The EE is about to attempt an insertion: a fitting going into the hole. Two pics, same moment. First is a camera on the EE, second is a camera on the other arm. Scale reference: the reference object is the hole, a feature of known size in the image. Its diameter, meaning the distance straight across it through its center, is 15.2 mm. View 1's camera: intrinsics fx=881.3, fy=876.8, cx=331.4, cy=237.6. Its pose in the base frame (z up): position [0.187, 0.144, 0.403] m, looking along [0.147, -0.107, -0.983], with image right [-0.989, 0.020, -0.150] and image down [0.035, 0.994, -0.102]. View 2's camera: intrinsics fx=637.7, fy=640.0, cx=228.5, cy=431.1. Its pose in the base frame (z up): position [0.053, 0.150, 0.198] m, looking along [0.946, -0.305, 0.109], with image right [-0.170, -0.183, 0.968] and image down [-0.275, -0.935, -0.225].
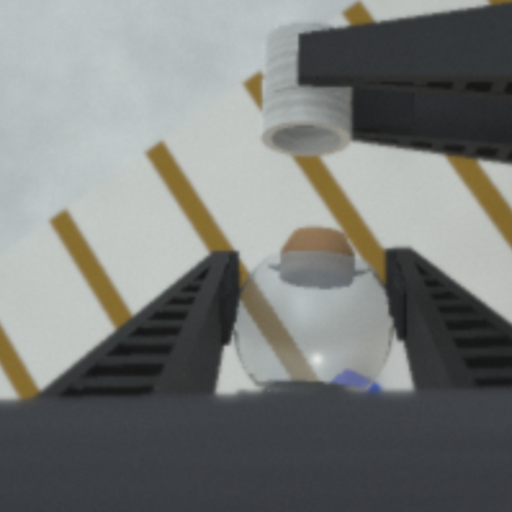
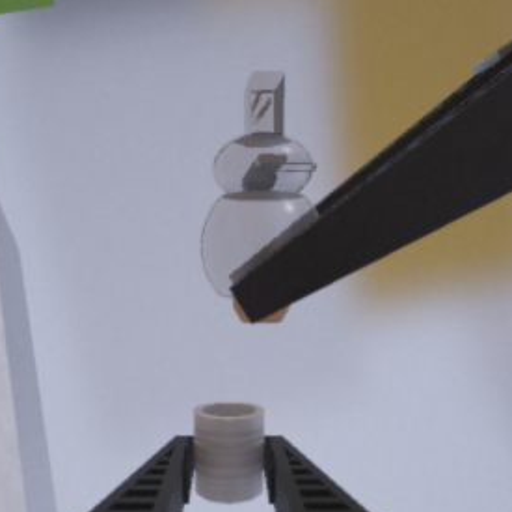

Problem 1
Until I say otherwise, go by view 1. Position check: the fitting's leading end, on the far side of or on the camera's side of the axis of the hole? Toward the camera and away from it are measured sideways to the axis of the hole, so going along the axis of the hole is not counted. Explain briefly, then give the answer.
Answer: View 1: tip at (319, 234), hole at (306, 139)
View 2: tip at (261, 322), hole at (228, 409)
Let g be the gap along the axis, d the offset away from view 1's camera, and s the offset to the right in view 1
s ≈ 3.0 mm
In view 1 it looks 18.9 mm out along the axis: 0.92 g + 0.39 d = 18.9
In view 2 it looks 8.4 mm across the axis (right is positive): -1.0 d - 0.01 s = 8.4
Solving: g = 24.1 mm, d = -8.4 mm
So: camera's side
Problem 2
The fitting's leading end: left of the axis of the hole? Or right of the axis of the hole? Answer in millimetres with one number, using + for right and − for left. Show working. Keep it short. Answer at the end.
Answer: Tip at (319, 234), hole at (306, 139)
Gap along the axis ≈ 24.1 mm
Pushed straight in, it lands at (320, 124)
Its miss has a component of 14.0 px right
Scale that way ≈ 4.72 px/mm
Offset = 14.0 / 4.72 = 3.0 mm
So: +3.0
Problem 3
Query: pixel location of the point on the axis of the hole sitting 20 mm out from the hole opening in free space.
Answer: (304, 227)
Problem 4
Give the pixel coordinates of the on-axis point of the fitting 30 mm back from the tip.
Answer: (309, 384)
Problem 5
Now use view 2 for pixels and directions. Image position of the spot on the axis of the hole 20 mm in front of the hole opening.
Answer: (228, 336)
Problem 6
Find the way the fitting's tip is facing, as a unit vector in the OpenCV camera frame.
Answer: [0.00, 0.97, 0.23]
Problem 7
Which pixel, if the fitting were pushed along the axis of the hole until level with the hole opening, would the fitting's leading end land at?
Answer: (260, 412)
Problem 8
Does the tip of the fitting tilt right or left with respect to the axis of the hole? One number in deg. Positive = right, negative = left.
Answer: 0
